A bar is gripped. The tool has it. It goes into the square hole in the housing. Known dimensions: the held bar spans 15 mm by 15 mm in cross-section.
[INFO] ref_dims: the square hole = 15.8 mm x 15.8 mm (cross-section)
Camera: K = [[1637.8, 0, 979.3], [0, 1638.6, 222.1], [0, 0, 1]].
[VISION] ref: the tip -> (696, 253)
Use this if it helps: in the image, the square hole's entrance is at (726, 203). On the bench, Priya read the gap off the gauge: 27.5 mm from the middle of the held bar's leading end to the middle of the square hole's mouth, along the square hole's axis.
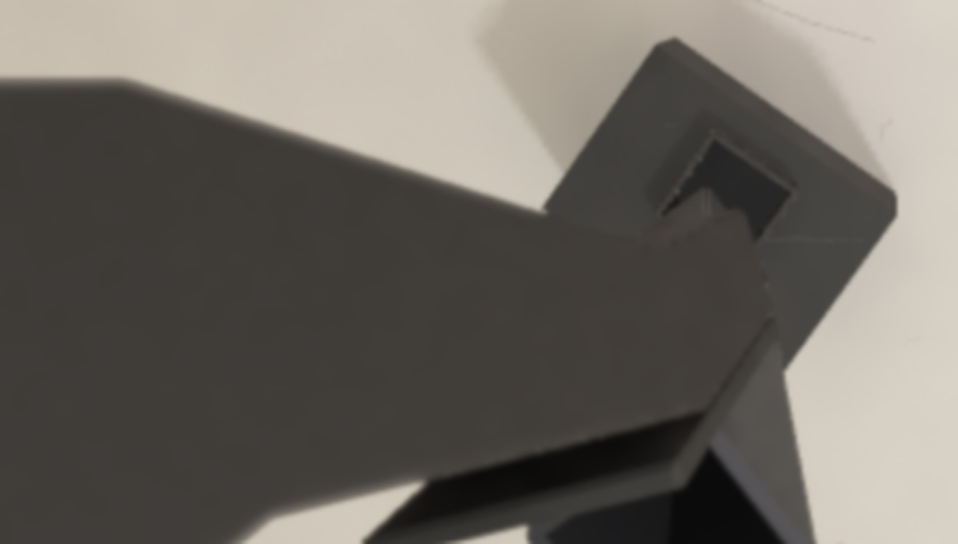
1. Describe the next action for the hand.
Tilt the bar's back end 5.7 degrees left, pivoting on its tip. Roll it 19.1 degrees counterclockwise, as seen from its back end. Move the bar 2.0 mm right and 3.5 mm up in the image. Then push it straight in.
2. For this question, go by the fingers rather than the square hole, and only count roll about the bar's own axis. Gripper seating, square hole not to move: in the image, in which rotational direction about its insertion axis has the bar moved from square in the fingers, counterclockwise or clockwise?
Counterclockwise
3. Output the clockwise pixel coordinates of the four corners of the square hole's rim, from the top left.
(714, 138), (791, 192), (738, 268), (660, 214)
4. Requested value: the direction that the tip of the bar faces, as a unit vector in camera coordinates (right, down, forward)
[-0.16, -0.13, 0.98]
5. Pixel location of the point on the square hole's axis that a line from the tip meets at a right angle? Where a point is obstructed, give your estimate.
(709, 230)
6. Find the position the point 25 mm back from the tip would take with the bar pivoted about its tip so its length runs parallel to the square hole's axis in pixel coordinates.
(676, 285)
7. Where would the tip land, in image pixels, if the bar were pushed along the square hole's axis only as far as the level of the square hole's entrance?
(714, 224)
